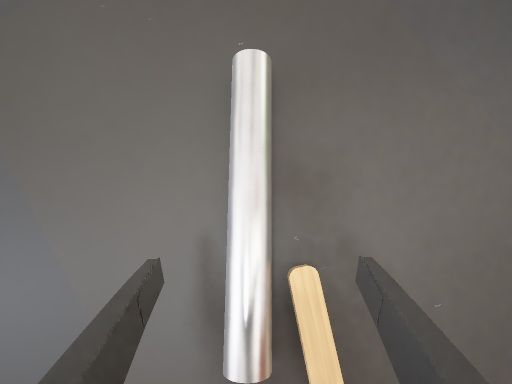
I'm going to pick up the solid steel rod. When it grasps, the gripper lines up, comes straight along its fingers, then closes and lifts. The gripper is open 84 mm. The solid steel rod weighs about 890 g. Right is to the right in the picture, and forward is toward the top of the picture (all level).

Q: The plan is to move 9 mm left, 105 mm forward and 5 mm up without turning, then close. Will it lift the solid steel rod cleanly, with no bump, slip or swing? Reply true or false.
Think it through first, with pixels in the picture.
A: Open fingertips: [155, 48] and [327, 45]
Their height above the table: 68 mm
Way in: clear.
Between the pads: nothing. They close 45 mm short of it.
Answer: false

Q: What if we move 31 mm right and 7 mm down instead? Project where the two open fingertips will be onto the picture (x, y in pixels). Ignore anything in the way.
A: [235, 268] and [420, 267]

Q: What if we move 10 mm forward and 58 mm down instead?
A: [193, 246] and [324, 244]
